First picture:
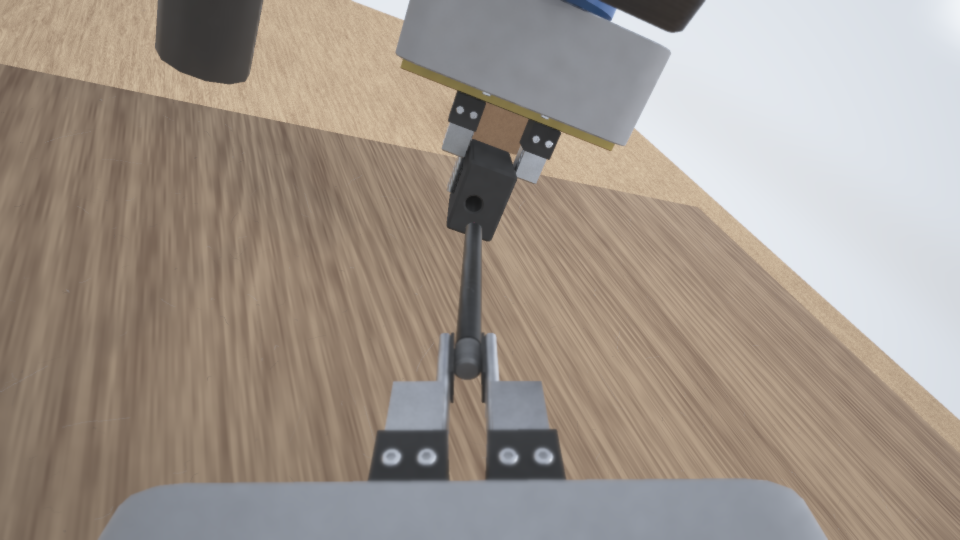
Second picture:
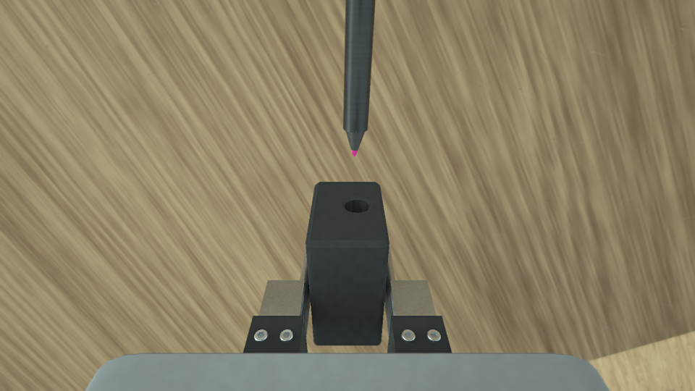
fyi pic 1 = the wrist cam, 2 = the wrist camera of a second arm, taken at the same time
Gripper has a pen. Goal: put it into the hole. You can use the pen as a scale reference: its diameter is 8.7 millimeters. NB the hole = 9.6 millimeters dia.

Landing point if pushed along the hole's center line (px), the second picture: (353, 199)
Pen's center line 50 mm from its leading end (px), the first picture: (472, 265)
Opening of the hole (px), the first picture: (473, 204)
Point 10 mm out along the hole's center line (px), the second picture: (357, 181)
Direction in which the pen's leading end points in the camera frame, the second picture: [-0.03, 0.86, 0.52]
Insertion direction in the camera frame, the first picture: [-0.02, -0.46, 0.89]
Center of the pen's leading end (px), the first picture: (474, 222)
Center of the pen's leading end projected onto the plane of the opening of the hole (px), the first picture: (473, 210)
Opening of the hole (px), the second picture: (356, 204)
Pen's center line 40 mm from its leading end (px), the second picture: (359, 35)
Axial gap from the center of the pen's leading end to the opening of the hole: 19 mm
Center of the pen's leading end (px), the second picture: (354, 156)
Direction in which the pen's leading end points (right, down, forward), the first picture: [0.01, -0.46, 0.89]

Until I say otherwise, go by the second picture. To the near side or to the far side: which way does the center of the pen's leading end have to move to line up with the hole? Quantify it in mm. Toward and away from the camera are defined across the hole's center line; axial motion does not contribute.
Near side, 3 mm

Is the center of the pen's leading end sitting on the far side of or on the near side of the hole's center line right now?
Far side

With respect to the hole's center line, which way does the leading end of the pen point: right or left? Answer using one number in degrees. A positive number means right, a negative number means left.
-1

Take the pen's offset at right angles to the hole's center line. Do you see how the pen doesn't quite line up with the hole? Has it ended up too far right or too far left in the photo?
It's ended up too far left.

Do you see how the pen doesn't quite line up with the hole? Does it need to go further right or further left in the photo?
It needs to go further right.
